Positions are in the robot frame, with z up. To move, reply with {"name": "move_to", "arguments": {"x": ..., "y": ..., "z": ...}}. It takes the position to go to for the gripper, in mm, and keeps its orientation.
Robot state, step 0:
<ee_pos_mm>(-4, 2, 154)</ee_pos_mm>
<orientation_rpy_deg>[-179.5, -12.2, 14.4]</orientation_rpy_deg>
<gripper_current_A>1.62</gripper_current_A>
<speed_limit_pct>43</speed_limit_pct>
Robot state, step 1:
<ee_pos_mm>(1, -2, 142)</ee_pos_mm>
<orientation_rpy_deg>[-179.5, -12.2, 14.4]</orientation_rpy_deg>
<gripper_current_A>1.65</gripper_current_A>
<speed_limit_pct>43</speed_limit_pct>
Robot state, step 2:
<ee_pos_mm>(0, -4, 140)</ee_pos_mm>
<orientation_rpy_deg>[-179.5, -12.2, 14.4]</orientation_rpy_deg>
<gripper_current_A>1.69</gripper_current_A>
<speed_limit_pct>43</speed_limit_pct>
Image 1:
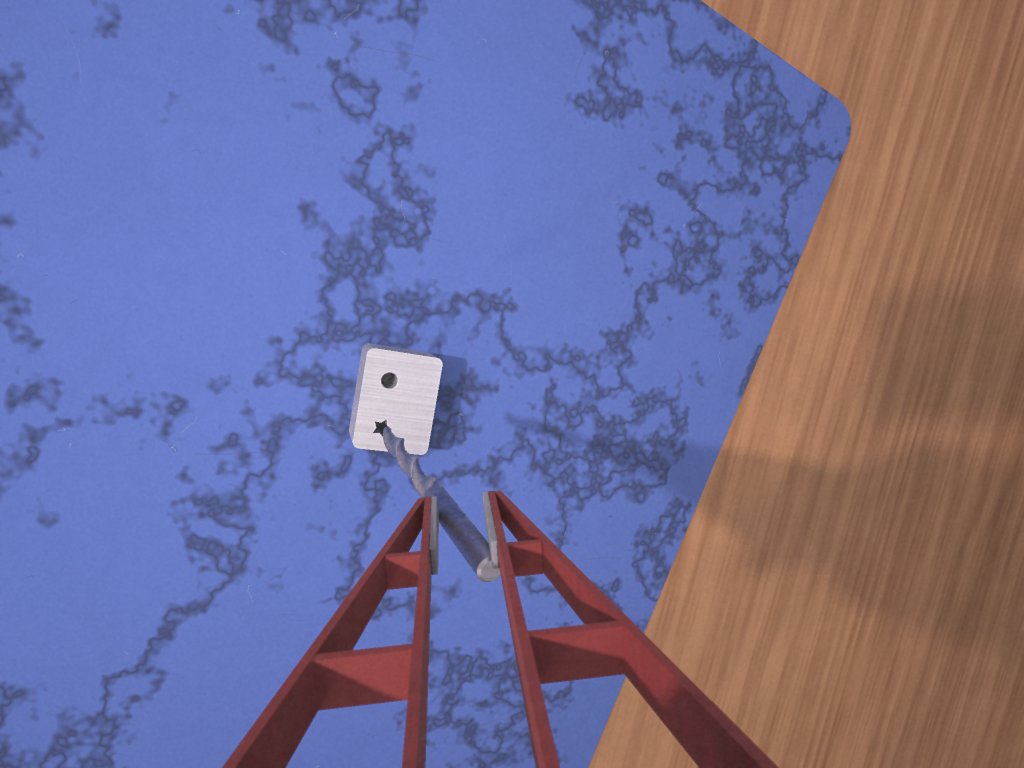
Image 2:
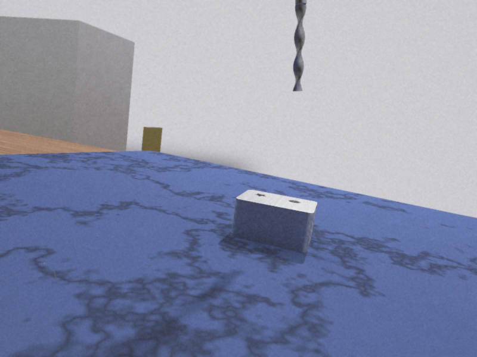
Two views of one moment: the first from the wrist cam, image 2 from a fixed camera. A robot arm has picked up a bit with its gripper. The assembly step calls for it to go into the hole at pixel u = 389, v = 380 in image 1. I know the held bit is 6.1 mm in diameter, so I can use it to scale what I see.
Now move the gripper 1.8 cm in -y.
{"name": "move_to", "arguments": {"x": 0, "y": -22, "z": 140}}
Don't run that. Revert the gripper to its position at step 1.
{"name": "move_to", "arguments": {"x": 1, "y": -2, "z": 142}}
